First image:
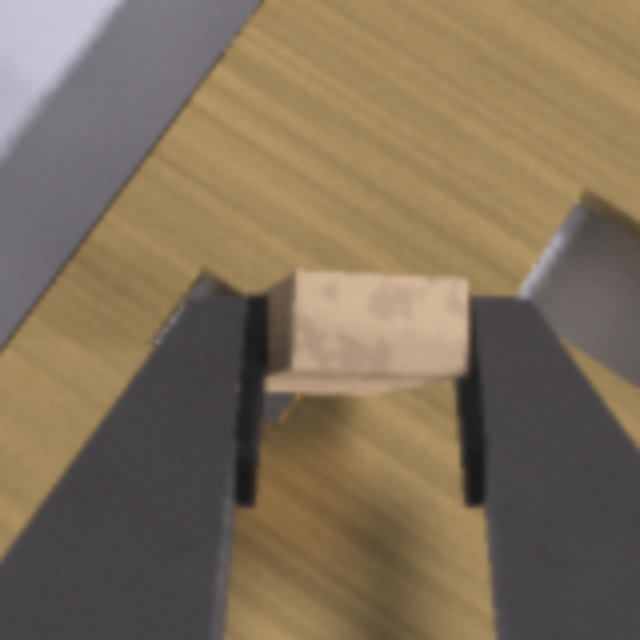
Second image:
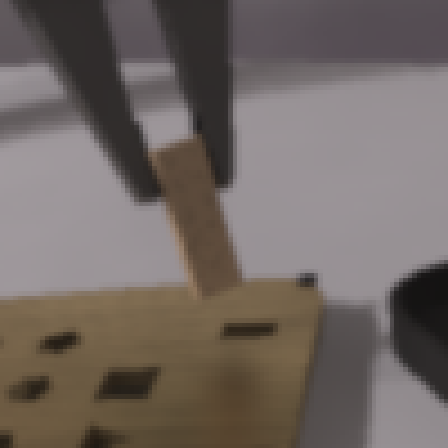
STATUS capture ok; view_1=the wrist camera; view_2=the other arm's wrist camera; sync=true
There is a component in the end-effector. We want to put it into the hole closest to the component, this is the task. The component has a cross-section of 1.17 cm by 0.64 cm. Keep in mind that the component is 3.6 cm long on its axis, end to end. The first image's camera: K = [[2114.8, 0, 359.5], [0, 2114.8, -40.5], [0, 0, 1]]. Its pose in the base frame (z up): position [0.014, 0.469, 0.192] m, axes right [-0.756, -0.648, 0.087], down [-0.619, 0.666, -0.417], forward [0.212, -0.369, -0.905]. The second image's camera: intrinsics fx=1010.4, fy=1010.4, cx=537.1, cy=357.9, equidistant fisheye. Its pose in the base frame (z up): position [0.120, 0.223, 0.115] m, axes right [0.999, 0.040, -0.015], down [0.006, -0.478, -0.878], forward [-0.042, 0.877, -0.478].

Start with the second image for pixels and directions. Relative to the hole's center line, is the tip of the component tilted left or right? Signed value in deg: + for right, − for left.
8.4
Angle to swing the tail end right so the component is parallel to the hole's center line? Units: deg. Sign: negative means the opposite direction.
8.4
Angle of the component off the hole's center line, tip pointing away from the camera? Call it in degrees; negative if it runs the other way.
-8.7
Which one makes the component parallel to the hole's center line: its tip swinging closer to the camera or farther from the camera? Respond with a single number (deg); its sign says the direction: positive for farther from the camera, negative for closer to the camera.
8.7
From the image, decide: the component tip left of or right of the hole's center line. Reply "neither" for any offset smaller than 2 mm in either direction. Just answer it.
Left
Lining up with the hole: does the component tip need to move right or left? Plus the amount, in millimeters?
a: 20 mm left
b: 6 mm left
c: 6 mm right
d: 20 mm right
c
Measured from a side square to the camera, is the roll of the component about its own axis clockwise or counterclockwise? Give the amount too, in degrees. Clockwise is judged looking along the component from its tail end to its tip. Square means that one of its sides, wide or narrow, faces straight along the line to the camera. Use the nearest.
Hard to tell from this view: probably between 23.0 degrees clockwise and 20.0 degrees counterclockwise. A closer look or another angle would help.
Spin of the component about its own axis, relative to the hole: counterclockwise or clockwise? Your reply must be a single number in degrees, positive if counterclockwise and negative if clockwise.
32.6
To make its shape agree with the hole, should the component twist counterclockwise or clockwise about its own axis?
Clockwise
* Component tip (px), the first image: [300, 353]
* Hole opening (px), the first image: [238, 345]
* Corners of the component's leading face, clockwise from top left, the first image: [232, 311], [371, 317], [369, 395], [228, 389]
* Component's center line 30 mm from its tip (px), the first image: [364, 329]
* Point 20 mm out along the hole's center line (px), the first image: [247, 281]
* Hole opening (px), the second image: [248, 329]
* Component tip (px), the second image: [218, 290]
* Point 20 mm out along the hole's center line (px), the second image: [237, 252]
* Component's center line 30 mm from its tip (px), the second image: [181, 169]
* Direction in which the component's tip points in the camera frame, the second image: [0.20, 0.90, 0.38]
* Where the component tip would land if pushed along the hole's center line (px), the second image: [225, 330]
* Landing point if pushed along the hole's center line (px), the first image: [293, 384]
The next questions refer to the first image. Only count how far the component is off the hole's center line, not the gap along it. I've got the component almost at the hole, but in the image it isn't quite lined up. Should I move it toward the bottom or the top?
top
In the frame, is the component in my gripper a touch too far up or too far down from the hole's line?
down
